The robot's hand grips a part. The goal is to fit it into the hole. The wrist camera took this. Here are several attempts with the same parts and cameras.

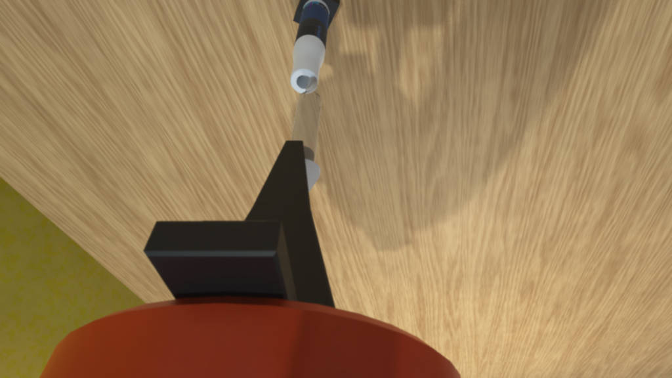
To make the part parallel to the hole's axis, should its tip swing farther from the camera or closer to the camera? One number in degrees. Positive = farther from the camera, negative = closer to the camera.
4
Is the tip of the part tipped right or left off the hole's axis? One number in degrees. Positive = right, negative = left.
0
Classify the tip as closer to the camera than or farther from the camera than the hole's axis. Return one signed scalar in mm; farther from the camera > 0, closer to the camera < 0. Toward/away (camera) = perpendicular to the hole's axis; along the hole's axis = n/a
-2
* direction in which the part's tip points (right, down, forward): [0.04, -0.76, 0.65]

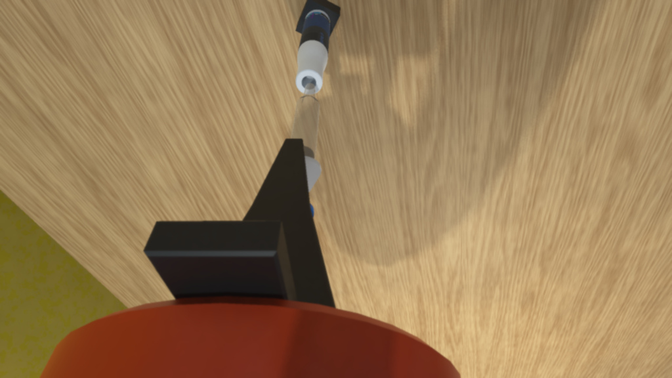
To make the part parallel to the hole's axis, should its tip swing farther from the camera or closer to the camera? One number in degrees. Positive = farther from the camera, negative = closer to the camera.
3
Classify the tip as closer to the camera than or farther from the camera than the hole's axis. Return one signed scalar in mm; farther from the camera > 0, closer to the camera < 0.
-1
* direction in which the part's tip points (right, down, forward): [0.02, -0.72, 0.70]
